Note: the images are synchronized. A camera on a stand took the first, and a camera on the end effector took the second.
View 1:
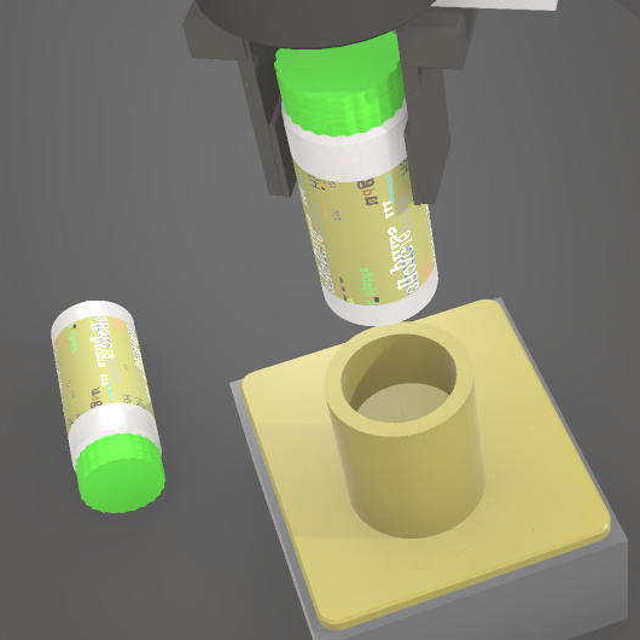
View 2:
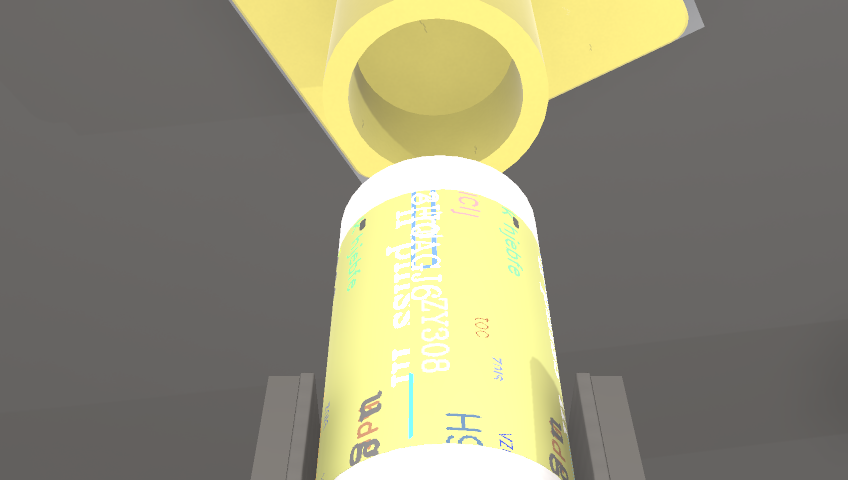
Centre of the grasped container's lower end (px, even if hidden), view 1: [381, 286]
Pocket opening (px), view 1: [398, 377]
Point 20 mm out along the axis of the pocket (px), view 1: [390, 333]
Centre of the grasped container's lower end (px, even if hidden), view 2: [437, 227]
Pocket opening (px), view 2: [435, 99]
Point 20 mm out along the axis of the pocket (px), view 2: [436, 154]
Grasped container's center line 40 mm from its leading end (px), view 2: [442, 415]
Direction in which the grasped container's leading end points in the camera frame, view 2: [0.00, -0.65, 0.76]
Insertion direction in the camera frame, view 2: [0.00, -0.62, 0.79]
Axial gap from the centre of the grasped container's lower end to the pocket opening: 40.8 mm
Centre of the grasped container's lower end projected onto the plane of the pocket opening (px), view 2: [435, 105]
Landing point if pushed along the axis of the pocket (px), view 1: [397, 380]
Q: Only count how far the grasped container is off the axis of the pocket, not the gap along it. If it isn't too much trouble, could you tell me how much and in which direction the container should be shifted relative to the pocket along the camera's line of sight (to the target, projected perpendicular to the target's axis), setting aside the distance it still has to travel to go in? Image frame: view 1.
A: 1.1 mm away from the camera
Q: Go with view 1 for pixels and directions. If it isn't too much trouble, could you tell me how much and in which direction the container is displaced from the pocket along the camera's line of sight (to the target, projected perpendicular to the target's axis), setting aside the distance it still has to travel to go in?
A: 1.1 mm toward the camera
